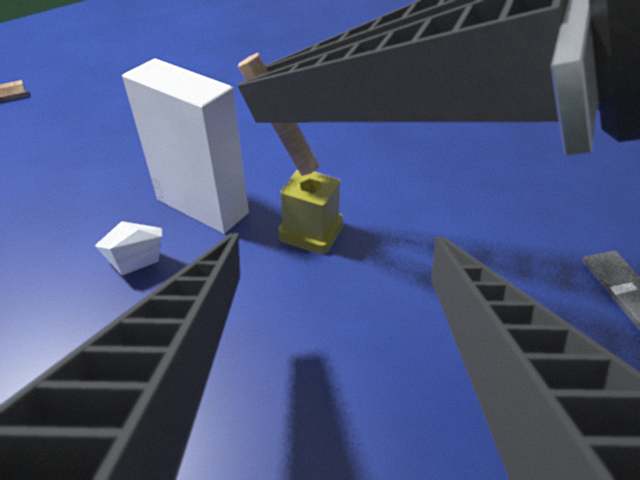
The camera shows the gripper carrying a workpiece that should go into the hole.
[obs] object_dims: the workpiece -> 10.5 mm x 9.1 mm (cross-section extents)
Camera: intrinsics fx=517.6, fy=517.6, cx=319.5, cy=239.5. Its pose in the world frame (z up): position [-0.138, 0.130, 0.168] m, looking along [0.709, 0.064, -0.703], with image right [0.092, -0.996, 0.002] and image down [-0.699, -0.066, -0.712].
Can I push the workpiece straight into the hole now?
No. Tilt the workpiece's rear end 27° right and 15° closer to the camera, pivoting on its leading end. Then slide it straight in.
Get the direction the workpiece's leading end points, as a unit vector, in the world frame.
[-0.17, -0.48, -0.86]
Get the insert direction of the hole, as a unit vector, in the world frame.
[0.00, 0.00, -1.00]
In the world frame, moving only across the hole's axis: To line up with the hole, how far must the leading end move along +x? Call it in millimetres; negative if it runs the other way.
0.2
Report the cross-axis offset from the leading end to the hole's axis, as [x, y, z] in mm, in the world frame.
[0.2, 0.0, 0.0]
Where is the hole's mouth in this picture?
(310, 185)
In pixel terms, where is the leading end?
(310, 169)
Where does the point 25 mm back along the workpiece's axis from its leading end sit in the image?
(282, 121)
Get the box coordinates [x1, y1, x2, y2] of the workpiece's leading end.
[301, 163, 319, 176]
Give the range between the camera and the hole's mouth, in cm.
23.8 cm
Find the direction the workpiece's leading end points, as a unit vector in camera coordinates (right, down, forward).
[0.46, 0.76, 0.45]
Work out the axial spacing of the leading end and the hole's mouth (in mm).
9.2
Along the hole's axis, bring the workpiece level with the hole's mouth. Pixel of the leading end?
(310, 186)
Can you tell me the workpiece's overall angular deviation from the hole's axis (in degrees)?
31
